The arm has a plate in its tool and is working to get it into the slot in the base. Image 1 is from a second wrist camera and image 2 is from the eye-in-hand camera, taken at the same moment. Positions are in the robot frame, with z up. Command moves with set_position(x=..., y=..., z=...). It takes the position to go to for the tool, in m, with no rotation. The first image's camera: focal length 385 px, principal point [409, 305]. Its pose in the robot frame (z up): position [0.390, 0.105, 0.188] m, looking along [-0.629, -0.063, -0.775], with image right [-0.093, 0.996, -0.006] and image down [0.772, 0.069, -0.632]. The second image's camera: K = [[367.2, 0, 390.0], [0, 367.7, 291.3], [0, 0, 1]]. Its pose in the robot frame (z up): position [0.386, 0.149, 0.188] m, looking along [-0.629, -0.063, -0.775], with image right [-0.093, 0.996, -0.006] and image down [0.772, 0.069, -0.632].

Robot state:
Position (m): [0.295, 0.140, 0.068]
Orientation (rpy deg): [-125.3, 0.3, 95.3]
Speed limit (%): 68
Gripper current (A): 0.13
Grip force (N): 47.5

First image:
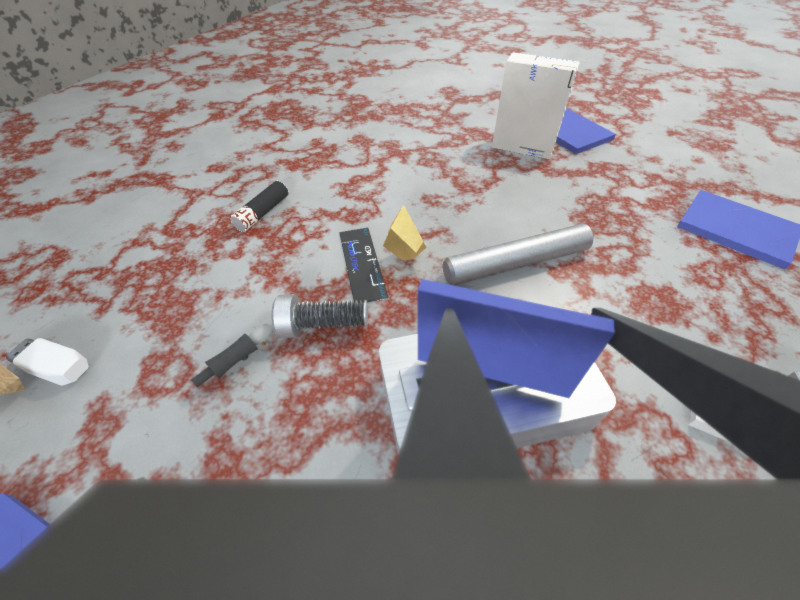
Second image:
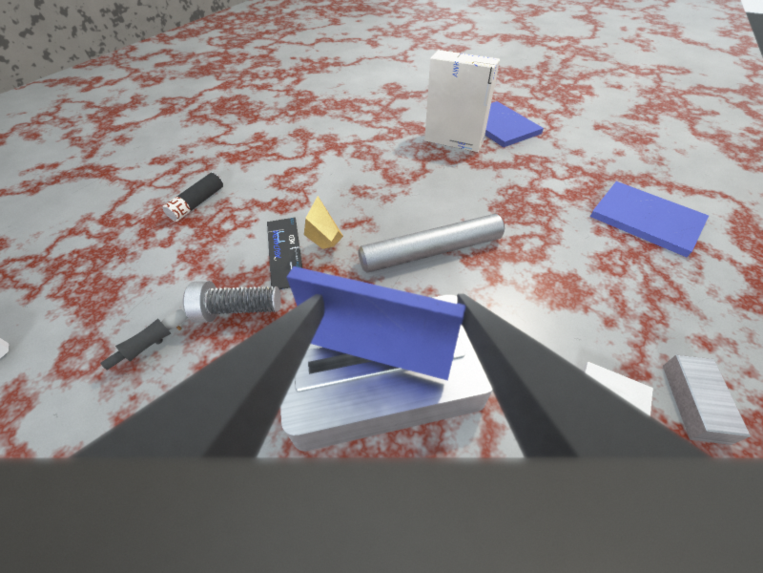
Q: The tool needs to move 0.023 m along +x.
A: set_position(x=0.318, y=0.140, z=0.068)
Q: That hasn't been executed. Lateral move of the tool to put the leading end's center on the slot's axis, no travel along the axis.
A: set_position(x=0.291, y=0.140, z=0.068)
